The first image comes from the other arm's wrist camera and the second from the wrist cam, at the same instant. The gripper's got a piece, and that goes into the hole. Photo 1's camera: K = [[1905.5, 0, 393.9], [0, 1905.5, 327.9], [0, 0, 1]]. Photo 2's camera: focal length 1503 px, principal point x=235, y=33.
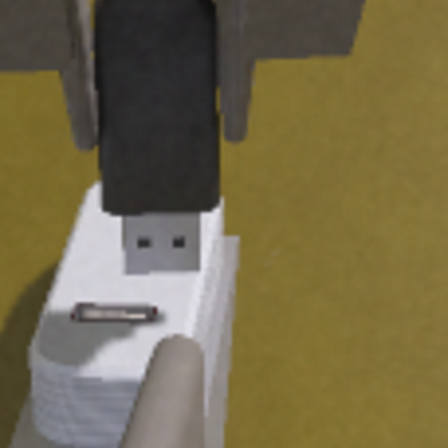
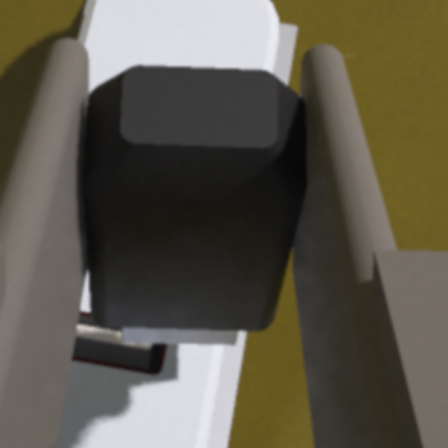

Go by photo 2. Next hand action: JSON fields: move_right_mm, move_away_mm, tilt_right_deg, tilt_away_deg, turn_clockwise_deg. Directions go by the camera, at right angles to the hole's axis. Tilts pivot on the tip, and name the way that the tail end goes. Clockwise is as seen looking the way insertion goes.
{"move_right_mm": -7.8, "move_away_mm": 1.4, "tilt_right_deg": 0, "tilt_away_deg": 3, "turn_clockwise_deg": 9}
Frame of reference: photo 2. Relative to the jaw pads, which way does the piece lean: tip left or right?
left
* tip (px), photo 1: x=162, y=267
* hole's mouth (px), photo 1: x=114, y=313
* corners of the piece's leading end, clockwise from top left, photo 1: x=123, y=261, x=199, y=258, x=201, y=272, x=123, y=275
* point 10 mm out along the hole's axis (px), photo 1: x=111, y=257
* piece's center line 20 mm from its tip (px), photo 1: x=158, y=152
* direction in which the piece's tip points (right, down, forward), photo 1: [-0.04, 0.84, 0.54]
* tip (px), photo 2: x=179, y=323
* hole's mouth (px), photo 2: x=106, y=340
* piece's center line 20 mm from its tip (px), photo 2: x=186, y=250
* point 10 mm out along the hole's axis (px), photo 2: x=105, y=304
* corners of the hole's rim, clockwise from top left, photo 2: x=56, y=310, x=165, y=330, x=157, y=371, x=46, y=351
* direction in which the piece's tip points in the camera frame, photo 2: [-0.06, 0.51, 0.86]
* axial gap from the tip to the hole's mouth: 9 mm
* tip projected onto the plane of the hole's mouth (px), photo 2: x=176, y=355
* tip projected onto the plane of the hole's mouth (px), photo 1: x=163, y=315
